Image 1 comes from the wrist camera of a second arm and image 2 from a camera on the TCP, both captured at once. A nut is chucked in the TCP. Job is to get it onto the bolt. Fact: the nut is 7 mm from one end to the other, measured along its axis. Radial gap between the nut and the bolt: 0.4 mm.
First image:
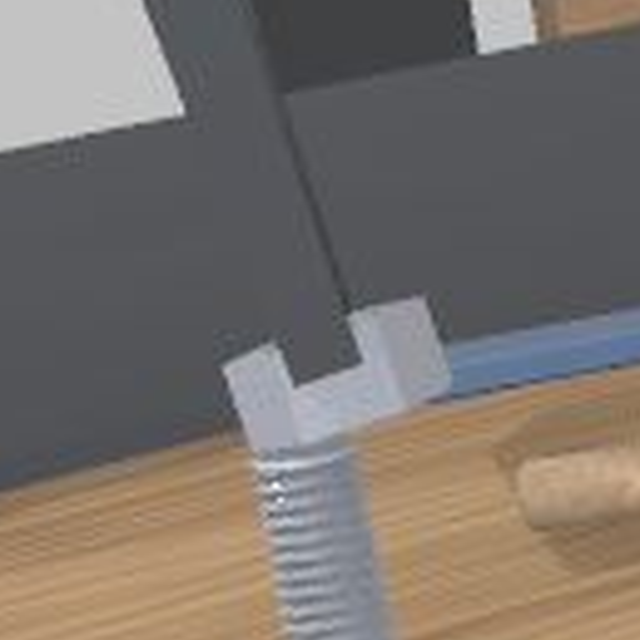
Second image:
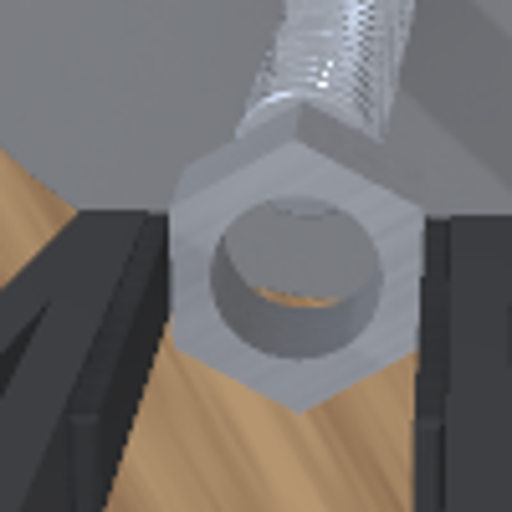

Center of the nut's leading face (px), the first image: (354, 422)
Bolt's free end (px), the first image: (303, 449)
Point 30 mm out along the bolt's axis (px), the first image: (224, 28)
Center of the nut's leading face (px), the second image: (306, 230)
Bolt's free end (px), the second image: (304, 156)
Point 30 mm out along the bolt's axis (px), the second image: (198, 497)
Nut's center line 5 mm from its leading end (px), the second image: (299, 265)
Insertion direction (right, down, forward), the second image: [0.08, -0.34, 0.94]
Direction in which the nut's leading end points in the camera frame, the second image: [0.00, -0.19, 0.98]
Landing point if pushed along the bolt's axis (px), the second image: (309, 219)
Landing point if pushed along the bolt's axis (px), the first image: (357, 439)
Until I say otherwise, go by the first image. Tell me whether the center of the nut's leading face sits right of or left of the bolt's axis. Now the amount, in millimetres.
3.8 mm right
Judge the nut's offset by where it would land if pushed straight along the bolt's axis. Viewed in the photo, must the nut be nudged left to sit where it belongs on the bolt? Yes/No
Yes
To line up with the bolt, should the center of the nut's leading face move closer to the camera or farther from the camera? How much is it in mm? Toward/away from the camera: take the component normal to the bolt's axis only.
0.1 mm closer
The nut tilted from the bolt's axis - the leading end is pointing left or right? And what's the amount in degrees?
9° right
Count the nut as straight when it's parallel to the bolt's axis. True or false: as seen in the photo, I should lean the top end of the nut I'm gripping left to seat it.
False
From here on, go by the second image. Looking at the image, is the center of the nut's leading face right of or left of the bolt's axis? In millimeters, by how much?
1.2 mm right
